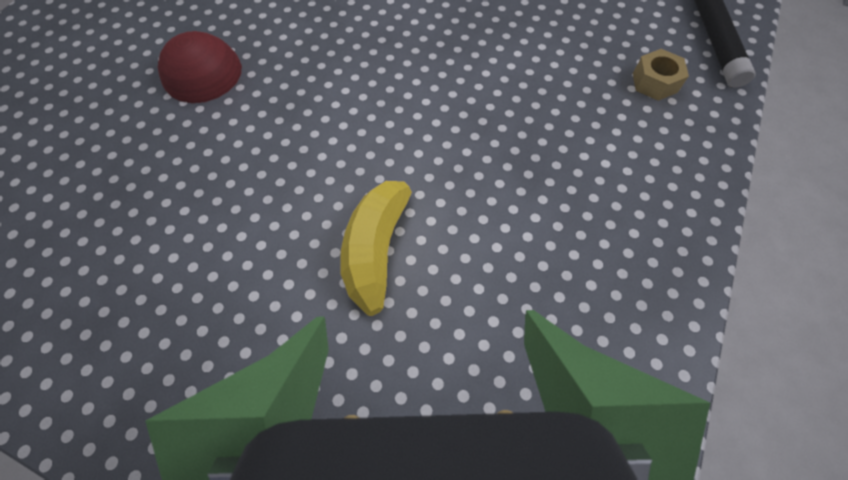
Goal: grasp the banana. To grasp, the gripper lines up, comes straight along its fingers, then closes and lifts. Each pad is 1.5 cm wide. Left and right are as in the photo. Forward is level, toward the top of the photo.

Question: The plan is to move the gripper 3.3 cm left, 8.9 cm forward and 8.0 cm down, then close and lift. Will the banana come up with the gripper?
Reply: Yes

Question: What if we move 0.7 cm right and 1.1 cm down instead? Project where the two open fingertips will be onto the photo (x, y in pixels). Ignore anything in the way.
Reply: [348, 340] and [535, 334]

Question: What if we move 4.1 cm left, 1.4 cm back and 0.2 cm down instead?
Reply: [216, 372] and [419, 366]
